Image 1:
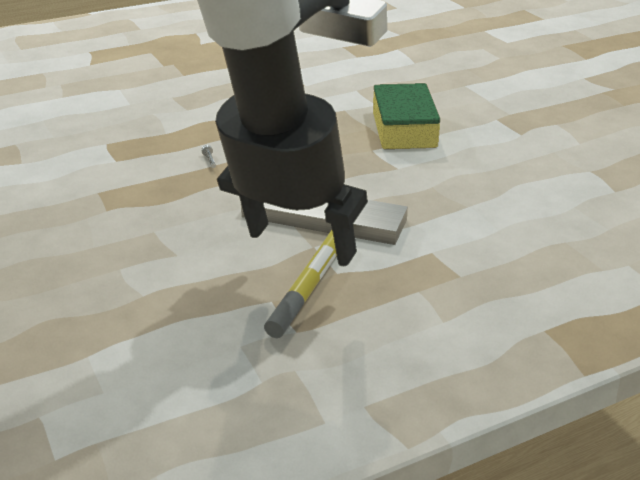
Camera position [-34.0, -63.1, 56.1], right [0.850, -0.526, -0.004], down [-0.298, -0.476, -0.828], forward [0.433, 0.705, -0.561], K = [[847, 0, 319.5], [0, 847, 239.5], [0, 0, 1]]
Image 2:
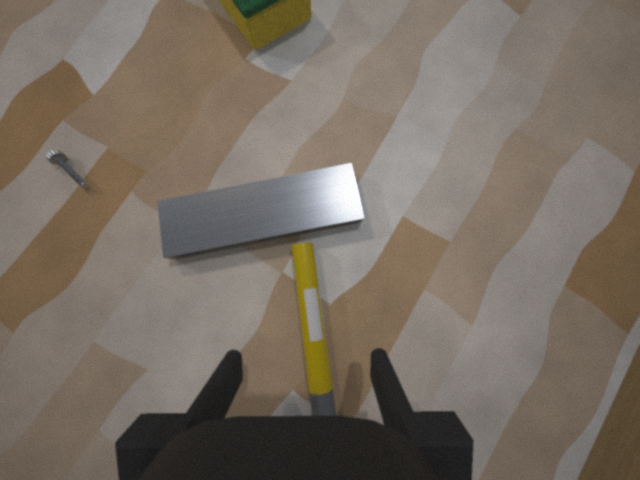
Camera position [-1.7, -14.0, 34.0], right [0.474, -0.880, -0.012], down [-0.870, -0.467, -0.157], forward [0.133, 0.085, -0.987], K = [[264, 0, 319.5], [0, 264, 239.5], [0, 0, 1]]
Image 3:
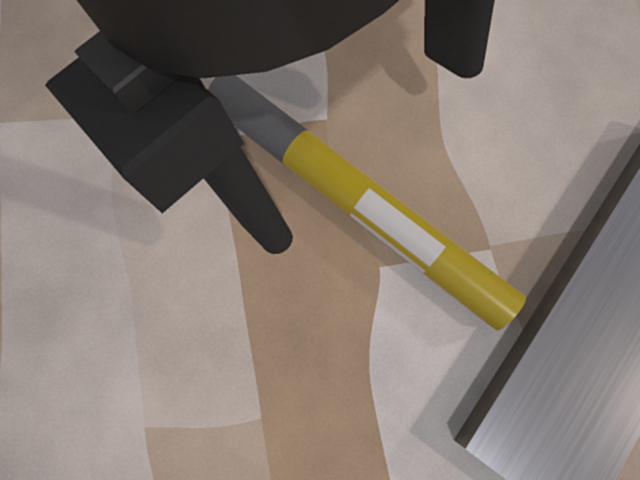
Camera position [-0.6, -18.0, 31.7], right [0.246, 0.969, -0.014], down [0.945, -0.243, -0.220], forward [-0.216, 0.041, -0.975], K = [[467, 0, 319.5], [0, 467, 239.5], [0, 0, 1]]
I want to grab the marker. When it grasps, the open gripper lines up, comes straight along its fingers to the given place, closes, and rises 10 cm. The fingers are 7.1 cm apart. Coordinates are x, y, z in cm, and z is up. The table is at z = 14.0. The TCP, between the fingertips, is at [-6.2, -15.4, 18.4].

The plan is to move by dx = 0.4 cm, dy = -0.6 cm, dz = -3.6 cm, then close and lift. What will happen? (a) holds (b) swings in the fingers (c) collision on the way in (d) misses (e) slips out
a

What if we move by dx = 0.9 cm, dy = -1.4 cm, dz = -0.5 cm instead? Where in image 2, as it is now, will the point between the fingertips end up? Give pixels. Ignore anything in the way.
[334, 360]

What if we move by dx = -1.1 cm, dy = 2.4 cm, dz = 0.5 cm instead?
[257, 365]

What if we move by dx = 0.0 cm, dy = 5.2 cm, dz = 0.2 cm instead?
[225, 320]

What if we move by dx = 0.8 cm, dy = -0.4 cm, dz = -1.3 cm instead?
[319, 350]
